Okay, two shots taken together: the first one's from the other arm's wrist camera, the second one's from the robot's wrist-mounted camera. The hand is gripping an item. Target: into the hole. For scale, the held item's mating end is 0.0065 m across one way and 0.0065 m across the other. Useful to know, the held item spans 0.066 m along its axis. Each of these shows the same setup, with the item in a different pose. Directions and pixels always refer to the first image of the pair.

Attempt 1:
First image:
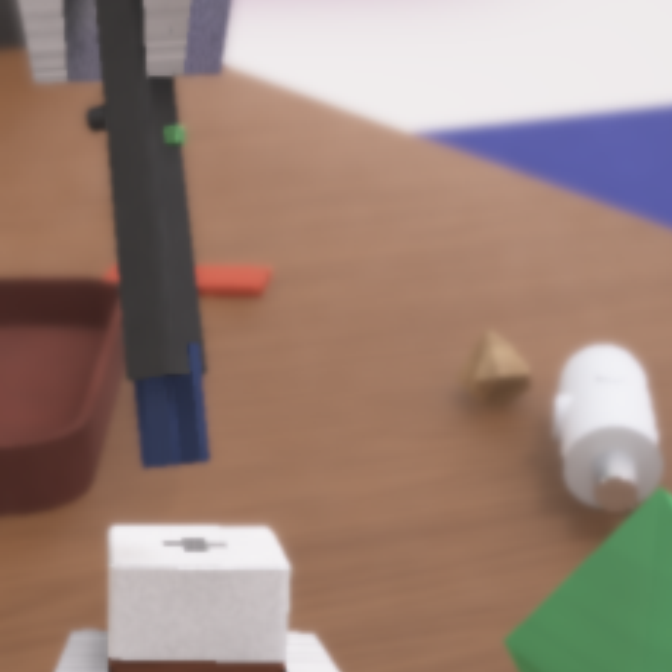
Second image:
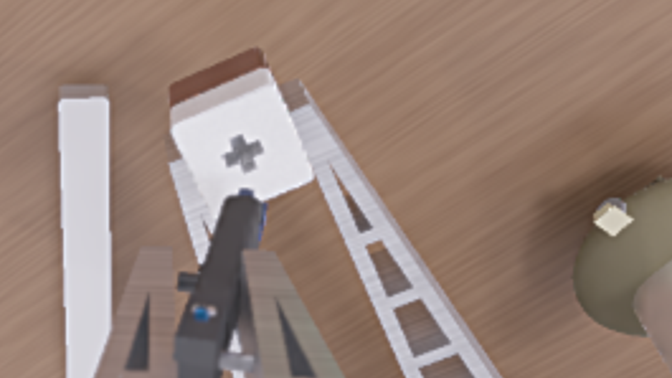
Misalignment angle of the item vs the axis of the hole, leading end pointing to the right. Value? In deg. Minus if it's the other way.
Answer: 7
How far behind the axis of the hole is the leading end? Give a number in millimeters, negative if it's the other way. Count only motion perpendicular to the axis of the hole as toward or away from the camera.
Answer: -5.1
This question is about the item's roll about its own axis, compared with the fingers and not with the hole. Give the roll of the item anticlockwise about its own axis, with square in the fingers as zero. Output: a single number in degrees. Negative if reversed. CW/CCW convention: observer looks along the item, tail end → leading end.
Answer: -1
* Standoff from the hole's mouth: 9.3 mm

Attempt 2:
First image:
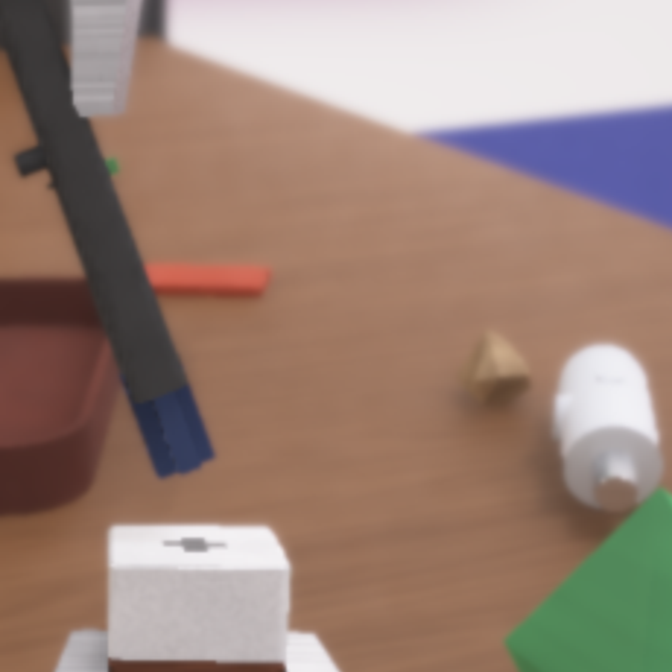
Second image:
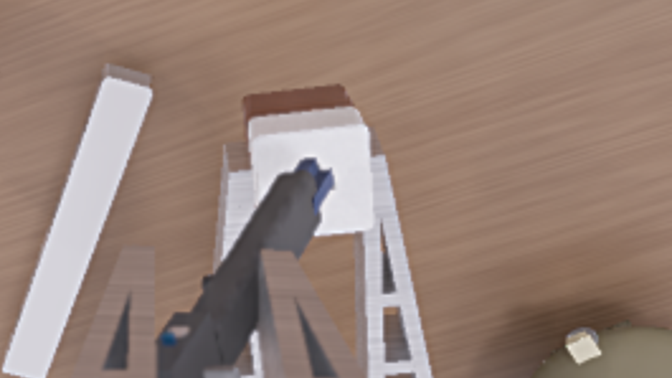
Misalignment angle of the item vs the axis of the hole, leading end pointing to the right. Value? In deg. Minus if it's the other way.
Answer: 21
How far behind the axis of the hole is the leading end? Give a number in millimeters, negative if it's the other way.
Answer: 4.2
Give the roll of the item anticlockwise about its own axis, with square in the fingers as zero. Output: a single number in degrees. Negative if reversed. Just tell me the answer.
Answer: 16
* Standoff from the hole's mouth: 7.4 mm

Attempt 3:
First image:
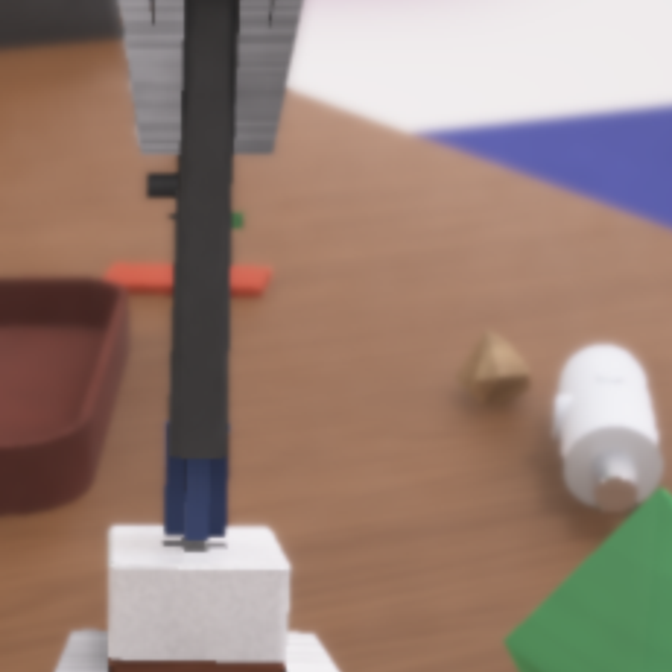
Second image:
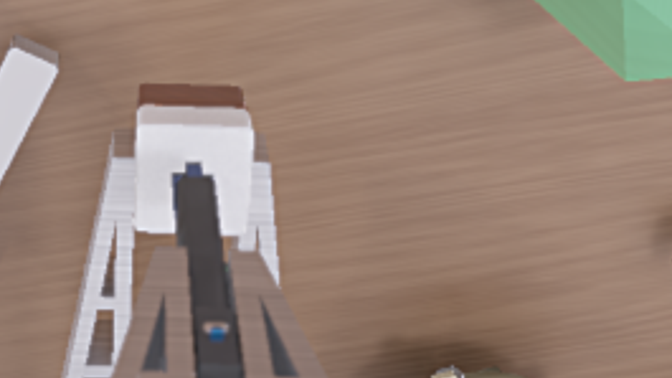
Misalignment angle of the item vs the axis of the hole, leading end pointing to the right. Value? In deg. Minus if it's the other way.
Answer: 0
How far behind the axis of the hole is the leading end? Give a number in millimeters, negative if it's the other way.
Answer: 0.0
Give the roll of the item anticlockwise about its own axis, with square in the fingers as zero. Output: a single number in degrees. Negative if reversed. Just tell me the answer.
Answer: 0
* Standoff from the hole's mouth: 1.1 mm

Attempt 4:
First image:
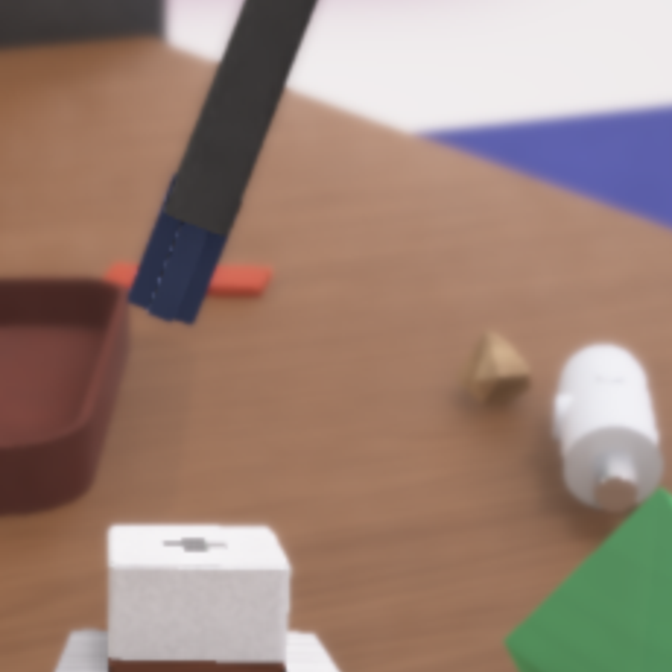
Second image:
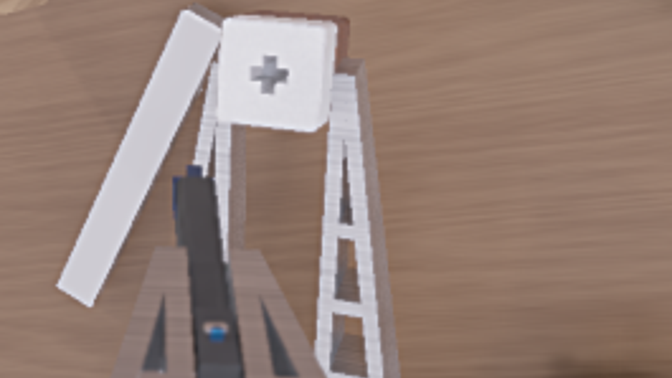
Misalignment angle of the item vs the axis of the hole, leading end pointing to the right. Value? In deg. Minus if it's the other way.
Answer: -20
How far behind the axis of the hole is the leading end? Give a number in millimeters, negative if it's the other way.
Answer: -14.9
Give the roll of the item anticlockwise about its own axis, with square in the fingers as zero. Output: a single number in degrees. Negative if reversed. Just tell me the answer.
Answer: 0
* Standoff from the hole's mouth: 25.2 mm

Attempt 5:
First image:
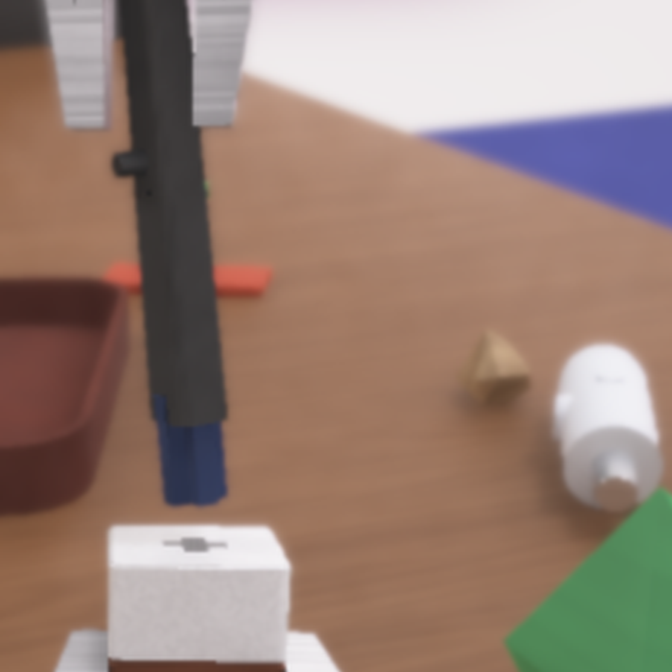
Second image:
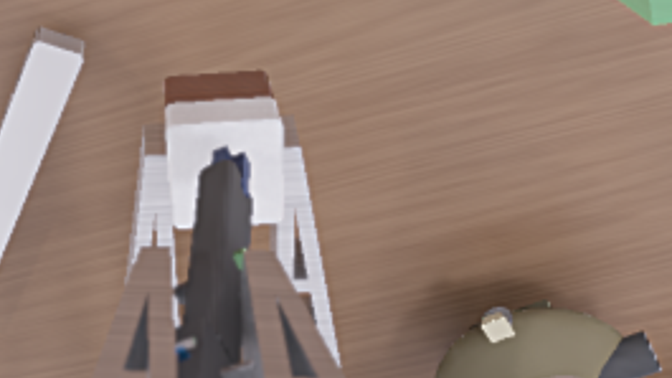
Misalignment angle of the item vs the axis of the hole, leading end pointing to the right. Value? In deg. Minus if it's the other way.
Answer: 6
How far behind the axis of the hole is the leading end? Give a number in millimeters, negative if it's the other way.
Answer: 3.8
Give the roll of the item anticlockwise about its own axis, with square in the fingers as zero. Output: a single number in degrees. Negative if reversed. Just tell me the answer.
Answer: 29
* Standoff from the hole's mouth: 3.9 mm
